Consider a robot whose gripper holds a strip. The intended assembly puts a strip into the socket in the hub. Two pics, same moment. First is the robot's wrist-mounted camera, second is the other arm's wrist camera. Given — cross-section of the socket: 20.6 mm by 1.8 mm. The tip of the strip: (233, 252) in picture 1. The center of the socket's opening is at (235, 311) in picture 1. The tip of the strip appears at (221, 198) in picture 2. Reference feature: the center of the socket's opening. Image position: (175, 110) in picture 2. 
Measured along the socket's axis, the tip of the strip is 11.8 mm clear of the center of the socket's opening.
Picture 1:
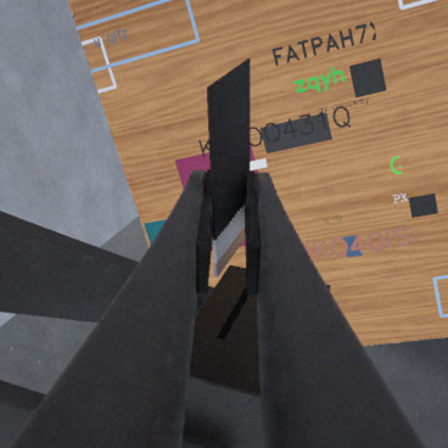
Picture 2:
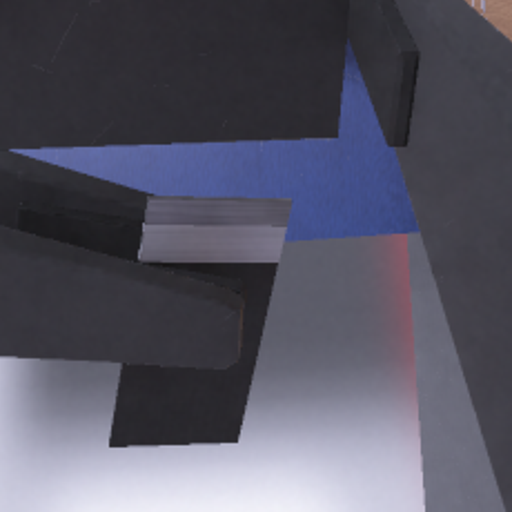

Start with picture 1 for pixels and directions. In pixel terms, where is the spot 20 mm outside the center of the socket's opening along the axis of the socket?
(238, 235)
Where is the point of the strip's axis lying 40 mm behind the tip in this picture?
(230, 88)
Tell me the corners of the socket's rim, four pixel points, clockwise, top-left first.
(245, 287), (251, 288), (224, 339), (216, 337)
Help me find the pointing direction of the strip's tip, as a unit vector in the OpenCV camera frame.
[-0.01, 0.85, 0.52]
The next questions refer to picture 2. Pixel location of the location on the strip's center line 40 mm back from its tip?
(177, 427)
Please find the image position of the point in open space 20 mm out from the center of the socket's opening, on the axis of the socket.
(172, 237)
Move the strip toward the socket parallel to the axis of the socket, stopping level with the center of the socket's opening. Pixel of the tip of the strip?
(224, 121)
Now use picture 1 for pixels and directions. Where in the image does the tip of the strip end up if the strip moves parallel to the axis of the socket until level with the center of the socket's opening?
(231, 294)
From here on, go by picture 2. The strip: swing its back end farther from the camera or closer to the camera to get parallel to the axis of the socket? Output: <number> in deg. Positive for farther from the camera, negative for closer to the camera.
1
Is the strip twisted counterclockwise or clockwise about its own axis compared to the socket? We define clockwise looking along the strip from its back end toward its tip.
clockwise
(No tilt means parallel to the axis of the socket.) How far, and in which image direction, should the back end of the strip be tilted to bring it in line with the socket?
7° to the right
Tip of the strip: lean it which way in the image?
Left
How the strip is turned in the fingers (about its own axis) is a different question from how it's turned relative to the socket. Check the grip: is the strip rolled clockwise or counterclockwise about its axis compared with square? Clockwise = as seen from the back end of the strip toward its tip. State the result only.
clockwise
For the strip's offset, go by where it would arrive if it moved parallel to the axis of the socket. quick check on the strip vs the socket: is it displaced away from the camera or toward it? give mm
toward the camera, 2.1 mm
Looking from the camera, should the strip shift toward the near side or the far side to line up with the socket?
Far side
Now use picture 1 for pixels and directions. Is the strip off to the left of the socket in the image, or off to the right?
It's off to the left.
